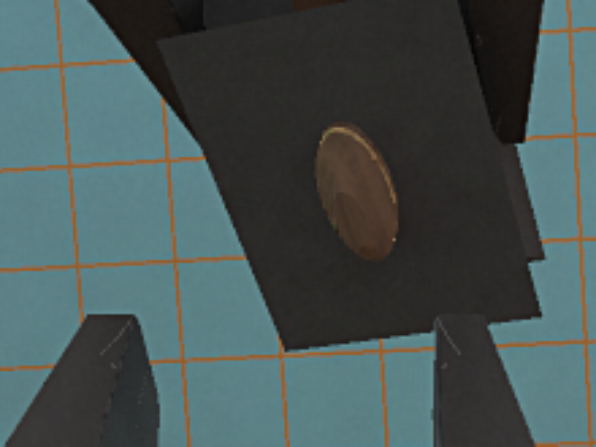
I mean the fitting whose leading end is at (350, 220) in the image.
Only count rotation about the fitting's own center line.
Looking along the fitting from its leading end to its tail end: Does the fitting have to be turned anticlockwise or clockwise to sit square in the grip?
clockwise
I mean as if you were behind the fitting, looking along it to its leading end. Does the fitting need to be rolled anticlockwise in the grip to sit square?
yes
